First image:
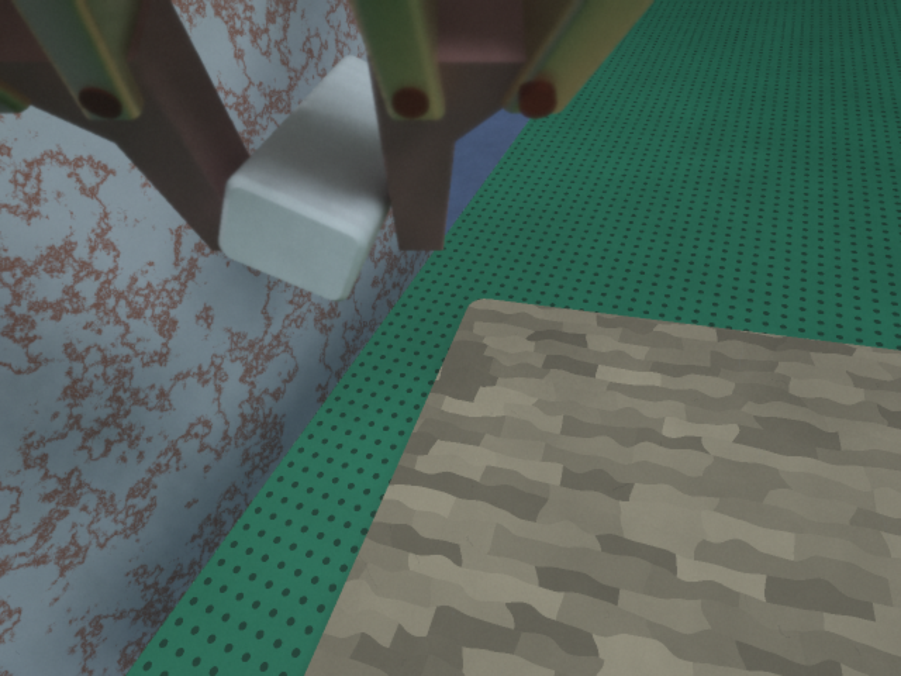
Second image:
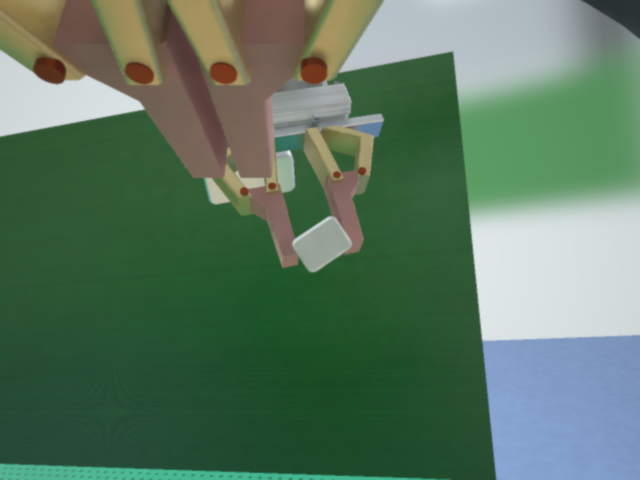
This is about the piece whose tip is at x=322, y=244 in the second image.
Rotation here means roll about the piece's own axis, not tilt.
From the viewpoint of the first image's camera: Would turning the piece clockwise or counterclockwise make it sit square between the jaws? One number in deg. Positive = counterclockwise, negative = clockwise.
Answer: 22
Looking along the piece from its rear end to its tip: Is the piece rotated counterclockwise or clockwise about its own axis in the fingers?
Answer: Clockwise
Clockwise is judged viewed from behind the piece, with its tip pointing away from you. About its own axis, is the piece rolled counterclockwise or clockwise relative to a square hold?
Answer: Clockwise
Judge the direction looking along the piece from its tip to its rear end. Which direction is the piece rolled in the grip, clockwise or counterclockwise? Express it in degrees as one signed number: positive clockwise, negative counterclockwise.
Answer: -22
